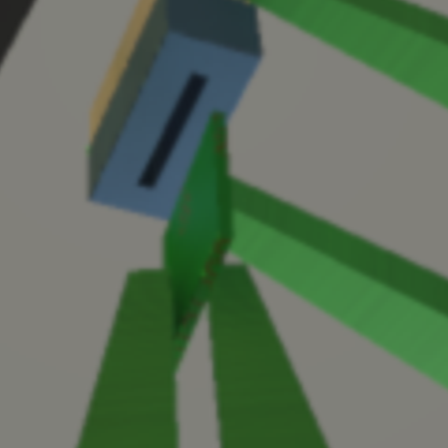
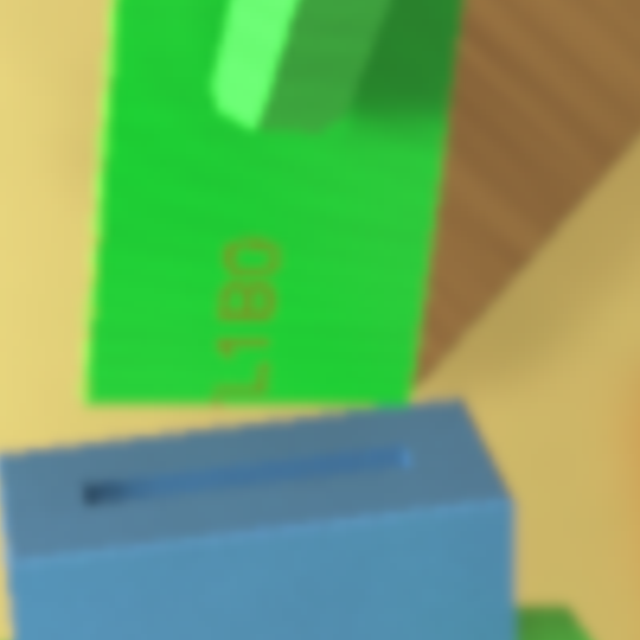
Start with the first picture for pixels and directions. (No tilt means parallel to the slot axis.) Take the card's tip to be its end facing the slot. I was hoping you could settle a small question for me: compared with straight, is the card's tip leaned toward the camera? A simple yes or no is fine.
No
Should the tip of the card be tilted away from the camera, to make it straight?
No
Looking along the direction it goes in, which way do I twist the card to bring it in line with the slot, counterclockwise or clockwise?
Twist it 2° clockwise.
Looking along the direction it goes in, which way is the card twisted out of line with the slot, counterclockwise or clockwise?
It's twisted 2° counterclockwise out of line.
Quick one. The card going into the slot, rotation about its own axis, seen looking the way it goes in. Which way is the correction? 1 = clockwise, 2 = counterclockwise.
1
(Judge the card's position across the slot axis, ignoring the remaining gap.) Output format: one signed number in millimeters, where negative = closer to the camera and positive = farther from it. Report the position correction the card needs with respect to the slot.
-1.6
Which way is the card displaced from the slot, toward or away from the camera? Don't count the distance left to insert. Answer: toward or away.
away
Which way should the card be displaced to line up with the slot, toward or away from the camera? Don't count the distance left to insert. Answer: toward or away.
toward
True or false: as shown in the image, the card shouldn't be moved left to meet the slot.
False
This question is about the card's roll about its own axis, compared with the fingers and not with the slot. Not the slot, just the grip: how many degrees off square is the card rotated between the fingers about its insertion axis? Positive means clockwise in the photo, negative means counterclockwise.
22°
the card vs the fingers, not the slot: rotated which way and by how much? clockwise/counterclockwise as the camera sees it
clockwise, 22°
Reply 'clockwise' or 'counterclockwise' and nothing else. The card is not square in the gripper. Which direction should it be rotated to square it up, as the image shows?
counterclockwise
